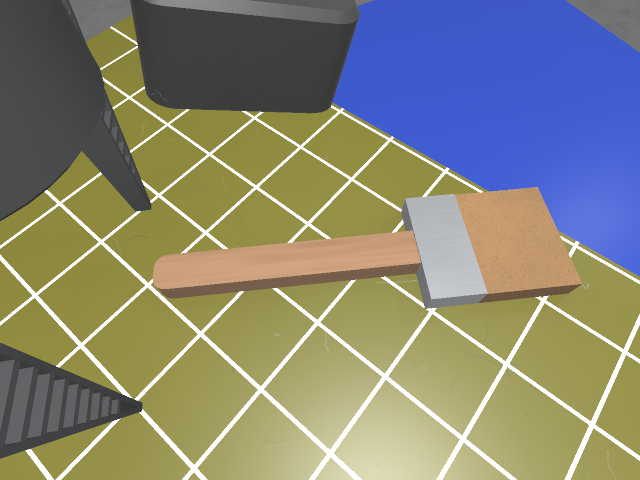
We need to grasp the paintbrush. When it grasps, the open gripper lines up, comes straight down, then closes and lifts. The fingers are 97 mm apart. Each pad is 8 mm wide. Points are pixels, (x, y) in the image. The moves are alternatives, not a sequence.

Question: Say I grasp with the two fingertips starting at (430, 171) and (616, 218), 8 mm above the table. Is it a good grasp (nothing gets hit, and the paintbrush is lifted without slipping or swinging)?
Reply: No.

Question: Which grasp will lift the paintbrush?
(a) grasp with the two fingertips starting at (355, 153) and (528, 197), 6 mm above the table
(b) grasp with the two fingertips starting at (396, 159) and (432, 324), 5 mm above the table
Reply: (b)

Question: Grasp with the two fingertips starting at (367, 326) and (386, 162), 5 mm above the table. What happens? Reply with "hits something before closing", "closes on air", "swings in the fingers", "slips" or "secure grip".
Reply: secure grip

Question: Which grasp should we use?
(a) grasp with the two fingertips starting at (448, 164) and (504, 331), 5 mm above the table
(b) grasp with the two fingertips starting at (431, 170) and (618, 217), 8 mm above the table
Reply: (a)

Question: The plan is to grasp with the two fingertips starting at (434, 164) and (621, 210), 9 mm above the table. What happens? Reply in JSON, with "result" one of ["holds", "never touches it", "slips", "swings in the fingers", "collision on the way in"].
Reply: {"result": "slips"}

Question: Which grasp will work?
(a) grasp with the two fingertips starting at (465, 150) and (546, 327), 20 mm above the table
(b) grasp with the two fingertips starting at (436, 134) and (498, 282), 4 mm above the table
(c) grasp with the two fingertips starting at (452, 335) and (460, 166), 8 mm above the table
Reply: (c)
